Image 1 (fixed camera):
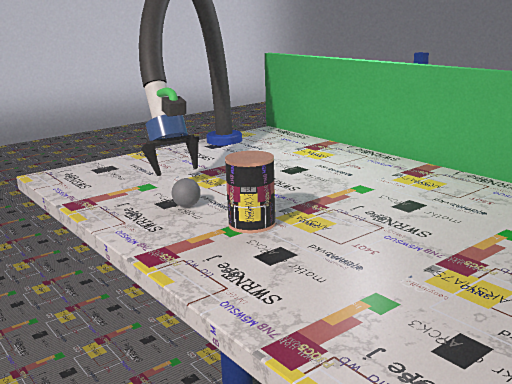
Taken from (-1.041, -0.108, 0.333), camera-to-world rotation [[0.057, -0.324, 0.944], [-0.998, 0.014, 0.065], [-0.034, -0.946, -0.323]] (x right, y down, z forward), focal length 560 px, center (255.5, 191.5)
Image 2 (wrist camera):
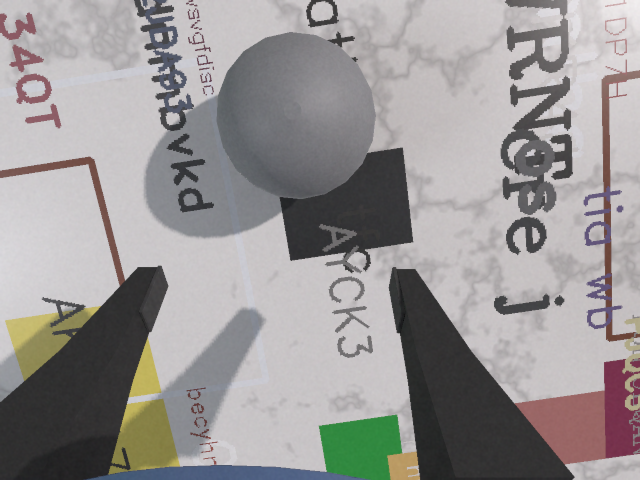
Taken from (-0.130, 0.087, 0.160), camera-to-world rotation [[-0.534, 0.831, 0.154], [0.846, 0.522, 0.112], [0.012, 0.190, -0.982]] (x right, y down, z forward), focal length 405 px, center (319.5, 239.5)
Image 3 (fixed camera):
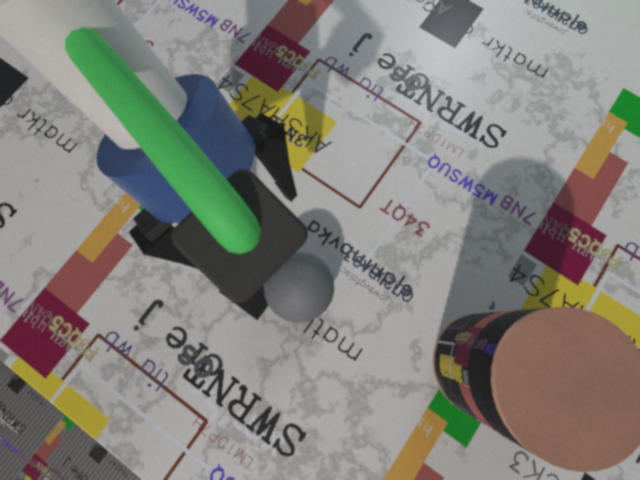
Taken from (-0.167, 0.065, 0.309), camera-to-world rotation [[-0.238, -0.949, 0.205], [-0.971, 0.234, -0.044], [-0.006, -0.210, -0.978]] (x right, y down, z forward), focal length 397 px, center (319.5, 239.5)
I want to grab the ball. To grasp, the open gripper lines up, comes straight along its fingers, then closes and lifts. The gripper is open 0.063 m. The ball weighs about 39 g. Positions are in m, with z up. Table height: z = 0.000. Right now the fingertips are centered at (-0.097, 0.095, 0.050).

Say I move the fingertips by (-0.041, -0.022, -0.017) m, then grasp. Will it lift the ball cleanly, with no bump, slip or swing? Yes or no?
Yes
